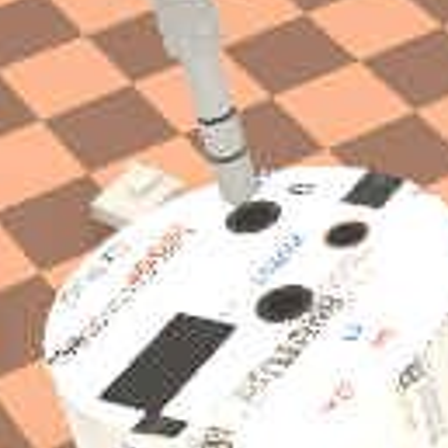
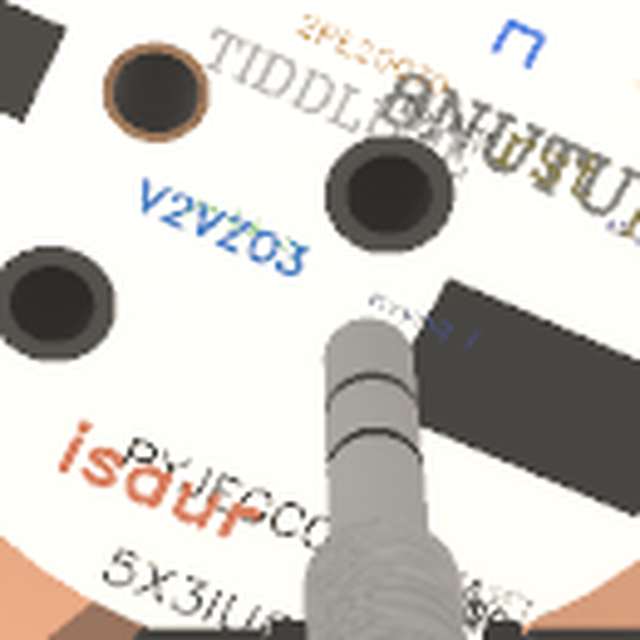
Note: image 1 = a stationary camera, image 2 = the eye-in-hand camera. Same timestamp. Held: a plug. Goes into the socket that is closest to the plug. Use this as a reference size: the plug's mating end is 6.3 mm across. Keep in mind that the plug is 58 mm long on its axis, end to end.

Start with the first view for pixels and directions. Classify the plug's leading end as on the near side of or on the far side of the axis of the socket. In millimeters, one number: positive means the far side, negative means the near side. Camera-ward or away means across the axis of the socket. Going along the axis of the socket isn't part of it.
3.0
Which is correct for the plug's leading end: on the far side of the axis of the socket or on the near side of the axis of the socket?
Far side
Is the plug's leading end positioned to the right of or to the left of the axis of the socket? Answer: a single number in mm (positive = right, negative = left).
-2.0
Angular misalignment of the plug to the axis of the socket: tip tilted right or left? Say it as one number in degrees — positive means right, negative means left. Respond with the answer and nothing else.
0.2
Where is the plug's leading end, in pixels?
x=240, y=196
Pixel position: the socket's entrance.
x=284, y=303
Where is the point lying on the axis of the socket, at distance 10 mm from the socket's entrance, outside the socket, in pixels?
x=271, y=256
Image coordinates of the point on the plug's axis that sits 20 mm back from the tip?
x=210, y=95
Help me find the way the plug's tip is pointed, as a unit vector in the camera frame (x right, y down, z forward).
[0.22, 0.82, 0.53]
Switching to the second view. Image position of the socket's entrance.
x=389, y=194
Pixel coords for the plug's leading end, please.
x=367, y=351
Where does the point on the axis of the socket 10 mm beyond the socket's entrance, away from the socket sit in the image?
x=394, y=249
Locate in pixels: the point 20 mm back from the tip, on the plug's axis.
x=376, y=498
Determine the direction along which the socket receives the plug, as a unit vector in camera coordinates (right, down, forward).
[0.00, -0.33, 0.94]
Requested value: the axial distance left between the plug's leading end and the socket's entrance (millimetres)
21.0
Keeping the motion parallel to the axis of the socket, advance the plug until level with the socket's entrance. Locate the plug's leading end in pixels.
x=360, y=227
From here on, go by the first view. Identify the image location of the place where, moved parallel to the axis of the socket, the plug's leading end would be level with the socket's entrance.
x=270, y=297
